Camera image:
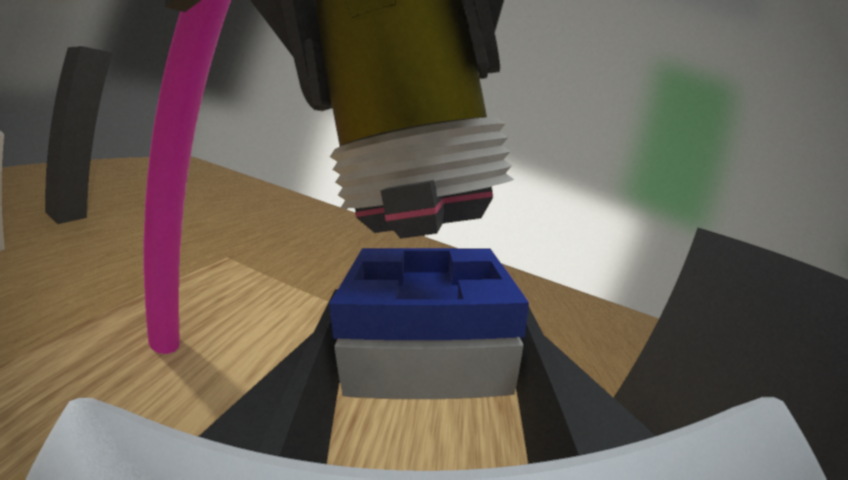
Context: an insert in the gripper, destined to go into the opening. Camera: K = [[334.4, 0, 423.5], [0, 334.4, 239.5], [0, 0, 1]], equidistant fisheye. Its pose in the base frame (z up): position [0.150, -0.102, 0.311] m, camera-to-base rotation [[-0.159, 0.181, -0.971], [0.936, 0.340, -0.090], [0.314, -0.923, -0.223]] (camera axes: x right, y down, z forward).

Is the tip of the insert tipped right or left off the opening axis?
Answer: right
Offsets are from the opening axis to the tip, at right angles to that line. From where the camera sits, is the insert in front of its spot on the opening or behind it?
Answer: in front
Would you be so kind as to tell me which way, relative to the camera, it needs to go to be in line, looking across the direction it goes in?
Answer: Away from the camera
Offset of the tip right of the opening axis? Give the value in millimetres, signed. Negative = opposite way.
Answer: 0
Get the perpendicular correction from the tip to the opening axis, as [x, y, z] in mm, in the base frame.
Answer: [-3.0, -0.7, 0.0]
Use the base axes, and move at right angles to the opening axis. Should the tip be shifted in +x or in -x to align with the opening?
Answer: -x
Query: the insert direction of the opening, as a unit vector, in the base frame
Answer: [-0.07, 0.30, -0.95]
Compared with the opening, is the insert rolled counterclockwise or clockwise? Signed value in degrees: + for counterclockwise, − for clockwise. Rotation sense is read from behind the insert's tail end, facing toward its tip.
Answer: -11
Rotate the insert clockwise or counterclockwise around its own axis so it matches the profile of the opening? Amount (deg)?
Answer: counterclockwise, 11 deg
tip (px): [429, 222]
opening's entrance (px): [427, 270]
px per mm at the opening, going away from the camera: 1.5
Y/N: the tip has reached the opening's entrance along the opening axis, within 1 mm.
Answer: no
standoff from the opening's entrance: 12 mm
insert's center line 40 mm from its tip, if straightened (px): [429, 33]
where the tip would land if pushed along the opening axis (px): [428, 274]
